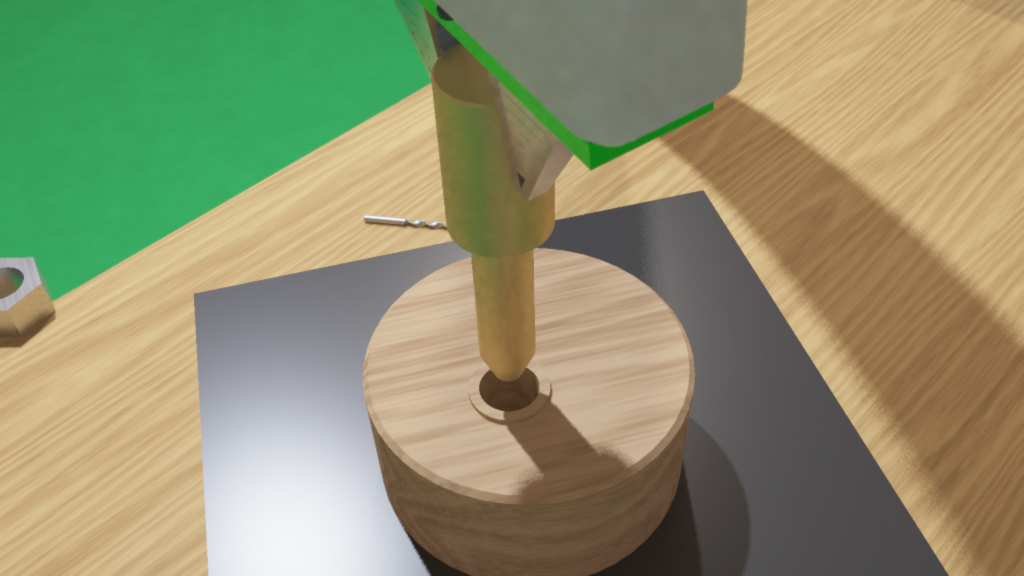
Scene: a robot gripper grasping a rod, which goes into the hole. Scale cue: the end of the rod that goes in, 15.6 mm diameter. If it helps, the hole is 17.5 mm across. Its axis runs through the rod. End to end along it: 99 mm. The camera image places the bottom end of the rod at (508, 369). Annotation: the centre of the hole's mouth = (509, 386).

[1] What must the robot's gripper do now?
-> It's lined up and straight, so slide it straight in.
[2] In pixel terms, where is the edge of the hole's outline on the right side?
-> (539, 385)
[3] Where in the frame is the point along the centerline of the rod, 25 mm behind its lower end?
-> (505, 309)
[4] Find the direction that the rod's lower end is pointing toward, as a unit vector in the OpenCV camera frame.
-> [0.03, 0.70, 0.71]
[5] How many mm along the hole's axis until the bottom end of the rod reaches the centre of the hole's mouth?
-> 7.6 mm
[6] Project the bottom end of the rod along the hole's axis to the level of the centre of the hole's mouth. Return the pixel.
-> (509, 386)
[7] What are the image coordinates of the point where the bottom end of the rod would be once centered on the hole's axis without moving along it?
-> (508, 369)
